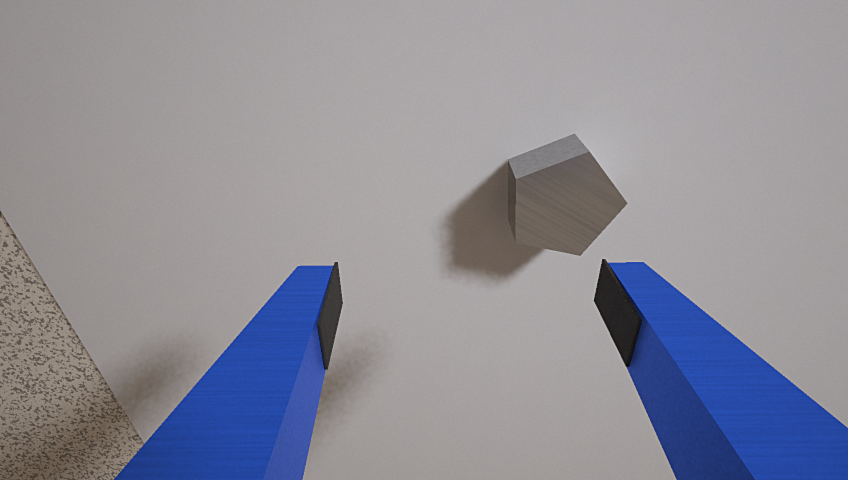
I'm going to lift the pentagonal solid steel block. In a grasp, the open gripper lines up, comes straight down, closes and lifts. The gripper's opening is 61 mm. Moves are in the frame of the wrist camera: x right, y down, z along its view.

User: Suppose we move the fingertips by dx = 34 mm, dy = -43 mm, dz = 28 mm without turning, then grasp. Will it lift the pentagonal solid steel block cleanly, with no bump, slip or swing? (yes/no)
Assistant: no

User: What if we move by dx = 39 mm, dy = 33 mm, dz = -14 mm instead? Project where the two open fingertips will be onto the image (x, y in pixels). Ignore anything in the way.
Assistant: (514, 448) and (807, 446)

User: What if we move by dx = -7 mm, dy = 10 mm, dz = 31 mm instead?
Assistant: (335, 305) and (539, 303)
